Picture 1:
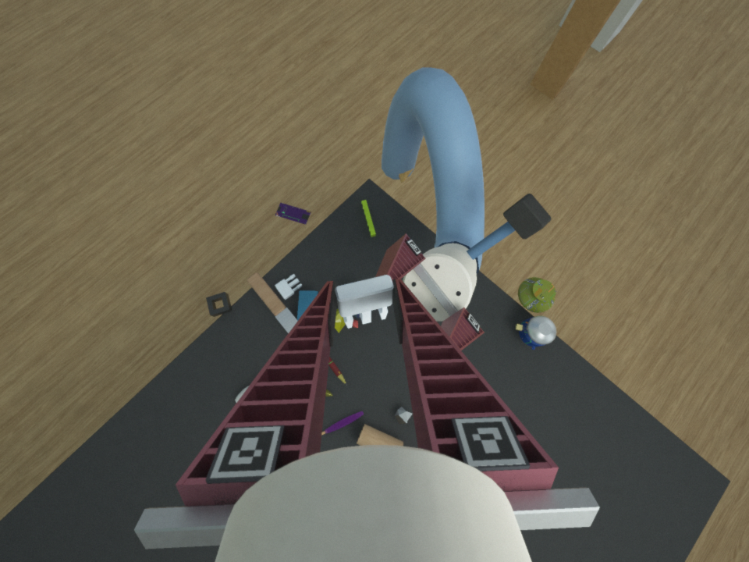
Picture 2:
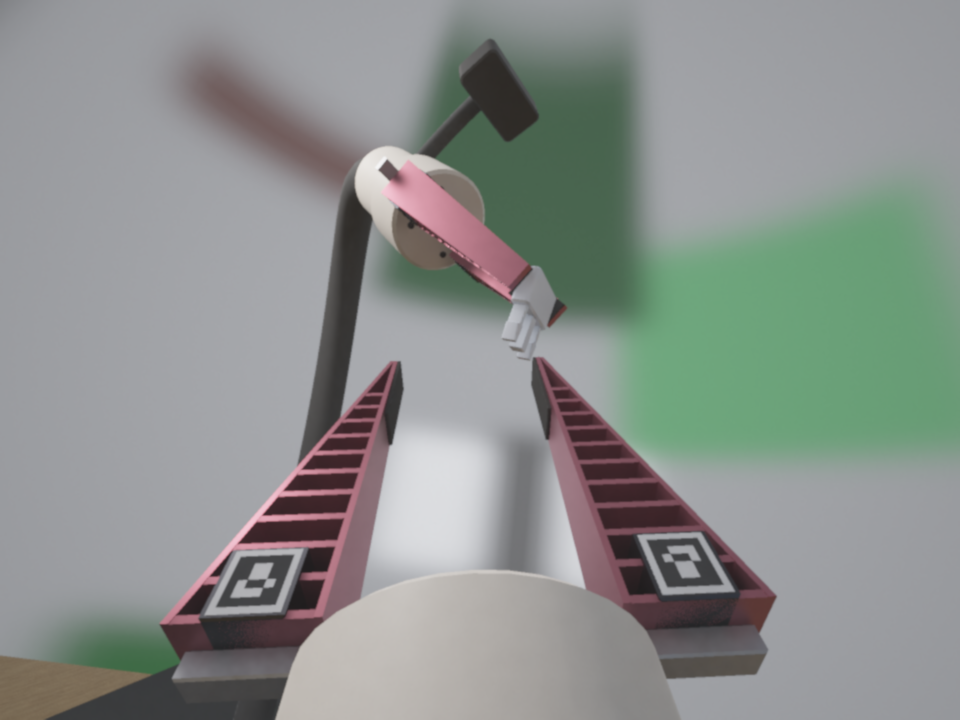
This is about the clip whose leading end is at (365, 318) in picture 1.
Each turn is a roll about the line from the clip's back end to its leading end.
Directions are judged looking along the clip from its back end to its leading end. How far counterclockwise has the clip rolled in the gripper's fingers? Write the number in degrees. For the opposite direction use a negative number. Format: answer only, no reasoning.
14
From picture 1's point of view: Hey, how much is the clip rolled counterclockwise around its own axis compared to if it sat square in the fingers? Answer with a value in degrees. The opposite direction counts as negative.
14
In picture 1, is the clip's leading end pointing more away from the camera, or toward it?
away
